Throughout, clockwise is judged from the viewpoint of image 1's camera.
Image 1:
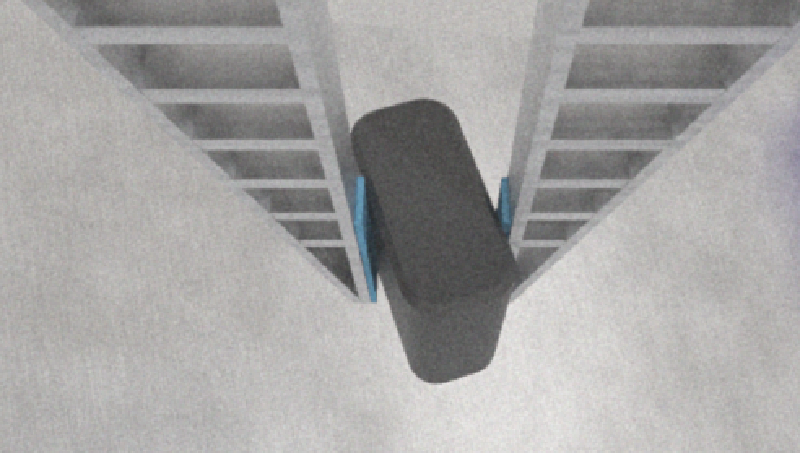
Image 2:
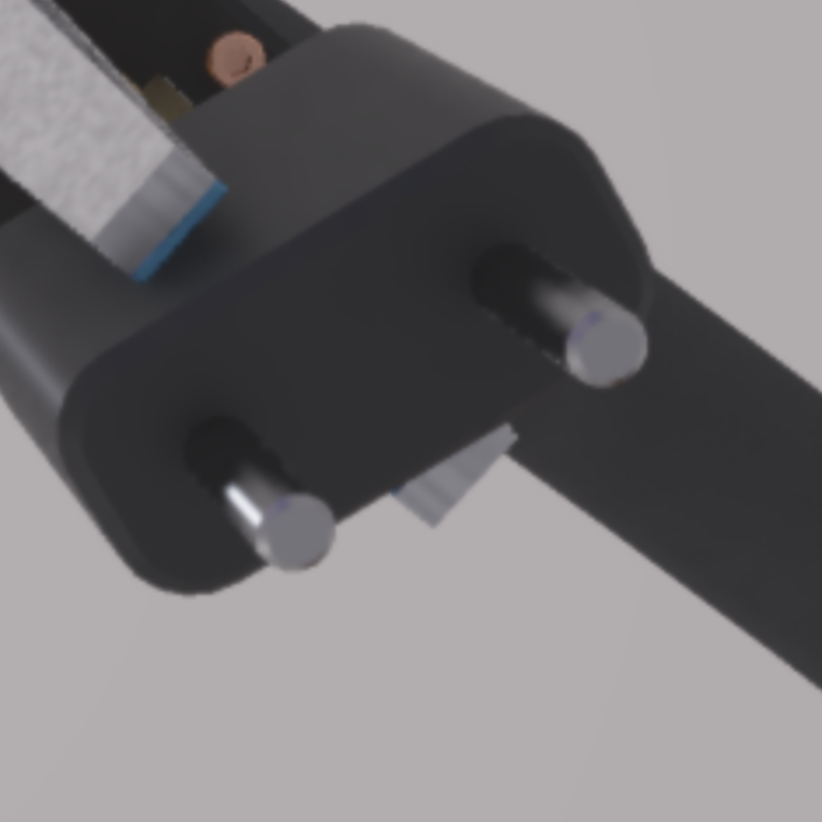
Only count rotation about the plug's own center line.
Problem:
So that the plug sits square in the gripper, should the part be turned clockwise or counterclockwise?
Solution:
clockwise
